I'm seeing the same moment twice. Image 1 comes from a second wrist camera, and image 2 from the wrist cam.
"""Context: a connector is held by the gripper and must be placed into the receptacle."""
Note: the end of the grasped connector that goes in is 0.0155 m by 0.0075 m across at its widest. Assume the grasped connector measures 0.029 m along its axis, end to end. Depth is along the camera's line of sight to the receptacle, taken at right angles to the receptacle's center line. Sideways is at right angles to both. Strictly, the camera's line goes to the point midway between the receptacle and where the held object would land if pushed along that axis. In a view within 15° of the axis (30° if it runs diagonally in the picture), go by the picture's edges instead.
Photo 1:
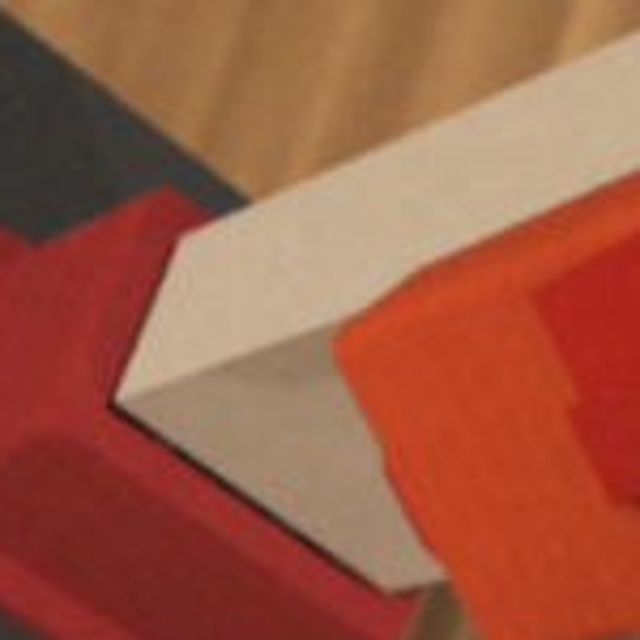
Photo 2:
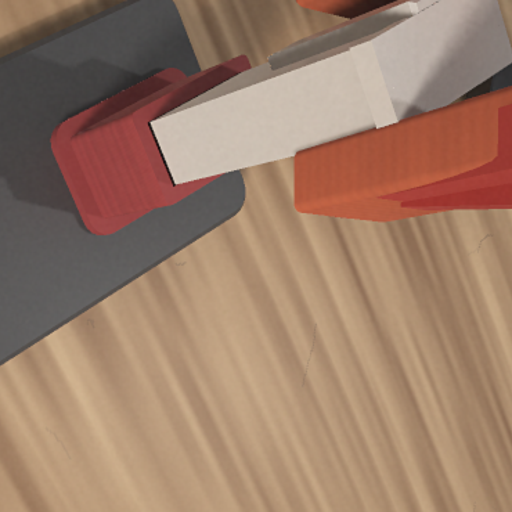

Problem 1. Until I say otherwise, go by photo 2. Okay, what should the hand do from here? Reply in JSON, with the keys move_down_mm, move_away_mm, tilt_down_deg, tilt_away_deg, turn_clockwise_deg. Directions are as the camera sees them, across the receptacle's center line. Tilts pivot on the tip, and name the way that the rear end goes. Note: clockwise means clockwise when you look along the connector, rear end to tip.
{"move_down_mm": 0.0, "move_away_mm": 0.1, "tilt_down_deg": 0, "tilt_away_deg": 0, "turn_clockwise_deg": 0}
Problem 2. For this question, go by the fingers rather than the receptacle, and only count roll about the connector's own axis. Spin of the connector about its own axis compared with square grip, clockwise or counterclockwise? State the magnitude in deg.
counterclockwise, 31°
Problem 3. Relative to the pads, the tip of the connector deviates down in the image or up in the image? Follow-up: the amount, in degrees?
up, 2°
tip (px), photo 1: (281, 420)
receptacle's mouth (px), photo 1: (280, 424)
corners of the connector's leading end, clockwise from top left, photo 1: (176, 239), (441, 436), (381, 591), (109, 402)
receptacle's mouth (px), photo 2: (208, 127)
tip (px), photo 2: (208, 127)
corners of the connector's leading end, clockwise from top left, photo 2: (148, 122), (241, 72), (263, 131), (173, 185)
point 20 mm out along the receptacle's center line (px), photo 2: (355, 80)
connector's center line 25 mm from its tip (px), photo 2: (404, 64)
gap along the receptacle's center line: 0.2 mm
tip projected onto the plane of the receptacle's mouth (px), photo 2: (207, 127)
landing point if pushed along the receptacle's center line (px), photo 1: (279, 421)
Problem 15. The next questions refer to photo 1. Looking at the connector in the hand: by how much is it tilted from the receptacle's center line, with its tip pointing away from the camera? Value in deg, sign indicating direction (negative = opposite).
0
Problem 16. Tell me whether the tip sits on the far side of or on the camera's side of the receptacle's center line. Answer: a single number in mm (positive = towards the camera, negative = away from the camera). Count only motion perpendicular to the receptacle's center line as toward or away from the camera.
0.0
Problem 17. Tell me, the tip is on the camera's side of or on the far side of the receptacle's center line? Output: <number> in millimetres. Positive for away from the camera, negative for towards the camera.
0.0
